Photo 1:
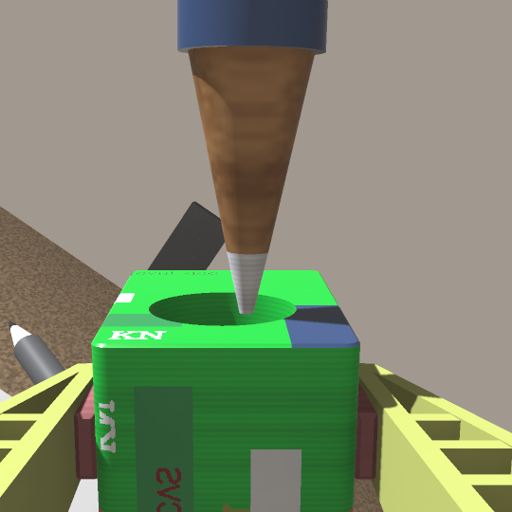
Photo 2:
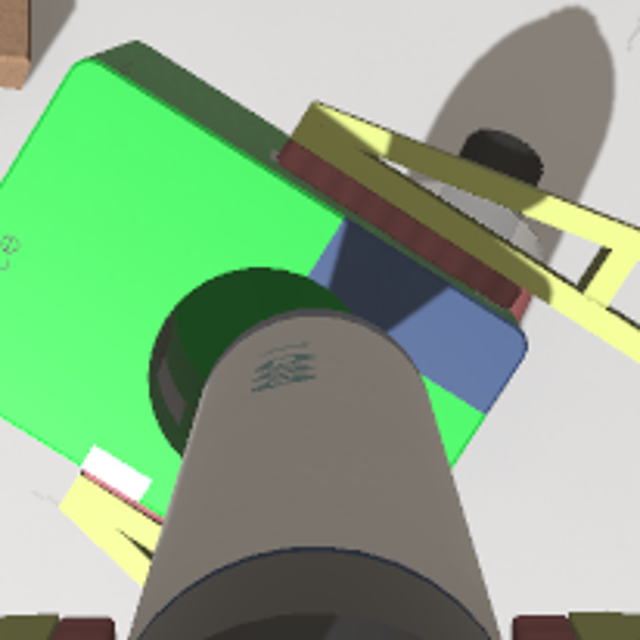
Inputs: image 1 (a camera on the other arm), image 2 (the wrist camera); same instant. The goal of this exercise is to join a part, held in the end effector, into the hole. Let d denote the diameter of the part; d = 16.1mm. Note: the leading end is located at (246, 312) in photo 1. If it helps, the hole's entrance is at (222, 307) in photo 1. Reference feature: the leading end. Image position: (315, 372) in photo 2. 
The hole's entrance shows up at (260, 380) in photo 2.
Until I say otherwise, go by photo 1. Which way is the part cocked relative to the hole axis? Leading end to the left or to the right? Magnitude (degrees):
left, 1 degree
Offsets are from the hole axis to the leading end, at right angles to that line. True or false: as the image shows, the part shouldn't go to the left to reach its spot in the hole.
False
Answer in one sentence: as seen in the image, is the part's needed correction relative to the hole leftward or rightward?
Its needed correction is leftward.
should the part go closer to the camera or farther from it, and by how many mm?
farther from the camera, 3.3 mm
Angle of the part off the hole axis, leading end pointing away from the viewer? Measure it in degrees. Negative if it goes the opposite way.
-1
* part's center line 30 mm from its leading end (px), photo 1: (251, 41)
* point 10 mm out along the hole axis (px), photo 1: (222, 224)
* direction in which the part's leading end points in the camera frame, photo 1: [-0.01, 0.97, 0.25]
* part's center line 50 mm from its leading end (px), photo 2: (315, 475)
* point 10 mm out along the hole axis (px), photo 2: (258, 399)
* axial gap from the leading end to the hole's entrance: 0.2 mm
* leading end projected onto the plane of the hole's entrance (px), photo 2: (315, 372)
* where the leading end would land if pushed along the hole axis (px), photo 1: (246, 314)
